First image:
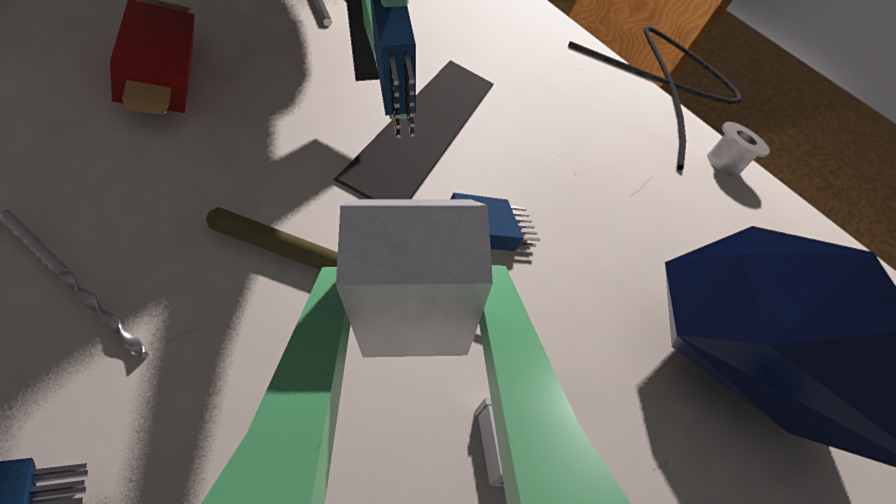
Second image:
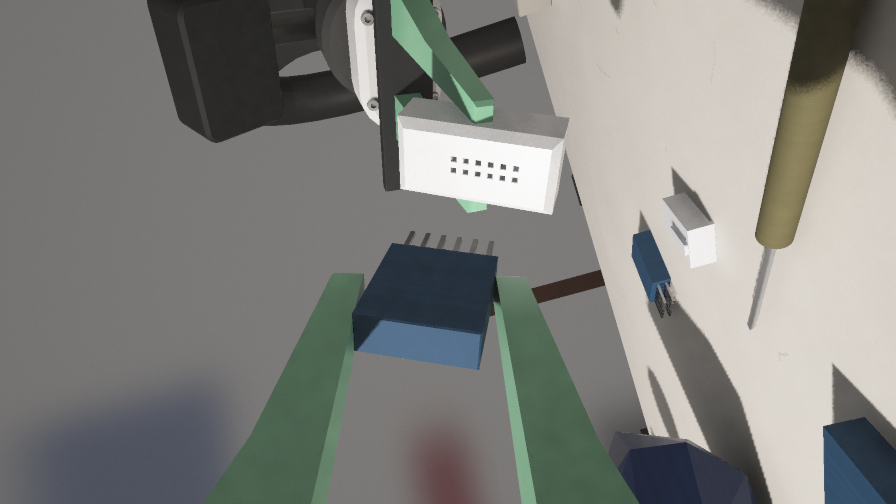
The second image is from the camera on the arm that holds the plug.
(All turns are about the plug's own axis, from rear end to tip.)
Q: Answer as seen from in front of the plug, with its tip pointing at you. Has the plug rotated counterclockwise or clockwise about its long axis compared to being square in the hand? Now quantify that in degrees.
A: Counterclockwise, 0.5°

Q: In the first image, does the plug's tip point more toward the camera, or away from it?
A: Toward

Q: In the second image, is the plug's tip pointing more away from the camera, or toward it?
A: Away

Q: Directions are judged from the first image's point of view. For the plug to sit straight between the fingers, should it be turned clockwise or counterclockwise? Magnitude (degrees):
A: Clockwise, 0.5°
